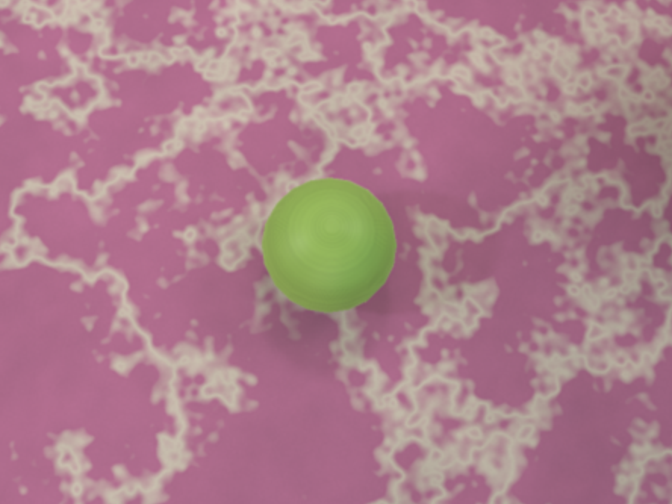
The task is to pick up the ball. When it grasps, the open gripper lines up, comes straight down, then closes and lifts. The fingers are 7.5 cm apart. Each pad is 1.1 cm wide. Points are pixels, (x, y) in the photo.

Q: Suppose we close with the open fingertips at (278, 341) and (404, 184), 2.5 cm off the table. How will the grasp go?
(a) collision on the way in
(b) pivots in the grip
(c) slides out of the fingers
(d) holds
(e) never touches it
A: d
